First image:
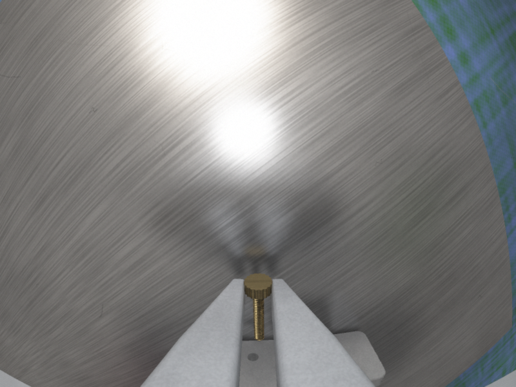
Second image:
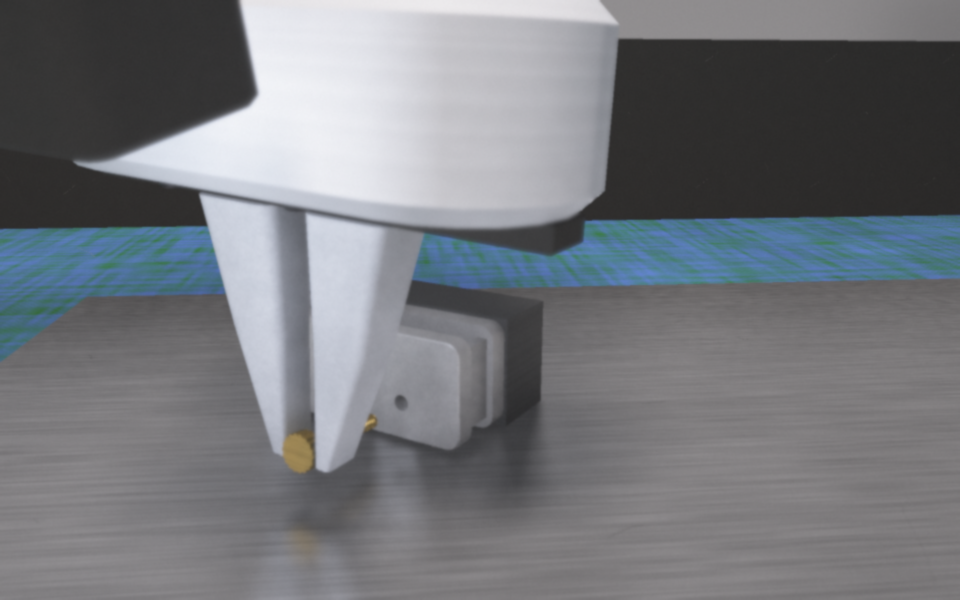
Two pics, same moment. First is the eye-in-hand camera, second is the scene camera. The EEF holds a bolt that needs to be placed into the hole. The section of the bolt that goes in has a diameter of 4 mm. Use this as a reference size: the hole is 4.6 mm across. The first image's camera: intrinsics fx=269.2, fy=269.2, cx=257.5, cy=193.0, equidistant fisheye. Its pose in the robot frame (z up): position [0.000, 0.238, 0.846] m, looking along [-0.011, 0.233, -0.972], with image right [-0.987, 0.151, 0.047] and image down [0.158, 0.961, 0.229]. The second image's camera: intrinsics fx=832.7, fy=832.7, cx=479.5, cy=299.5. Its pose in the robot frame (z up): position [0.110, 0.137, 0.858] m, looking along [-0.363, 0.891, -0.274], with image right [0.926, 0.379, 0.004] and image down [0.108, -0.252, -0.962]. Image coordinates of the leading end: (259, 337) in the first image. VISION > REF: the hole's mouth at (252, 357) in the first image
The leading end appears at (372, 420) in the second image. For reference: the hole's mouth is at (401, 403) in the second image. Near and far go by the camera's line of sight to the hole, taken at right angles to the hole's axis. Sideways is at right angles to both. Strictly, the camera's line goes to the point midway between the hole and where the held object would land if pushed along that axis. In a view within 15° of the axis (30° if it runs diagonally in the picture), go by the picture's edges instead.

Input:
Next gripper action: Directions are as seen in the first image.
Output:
Tilt the bolt's tail end 6° farther from the camera, pivoting on its leading end. Move the bolt 3 mm left and 2 mm closer to the camera. Then push it straight in.
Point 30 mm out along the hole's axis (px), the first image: (252, 300)
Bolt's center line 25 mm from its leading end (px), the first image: (258, 290)
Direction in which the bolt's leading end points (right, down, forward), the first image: [0.02, 0.95, 0.32]
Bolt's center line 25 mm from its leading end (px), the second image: (308, 448)
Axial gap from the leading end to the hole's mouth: 10 mm
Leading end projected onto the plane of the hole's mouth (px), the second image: (393, 408)
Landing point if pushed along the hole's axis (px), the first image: (259, 353)
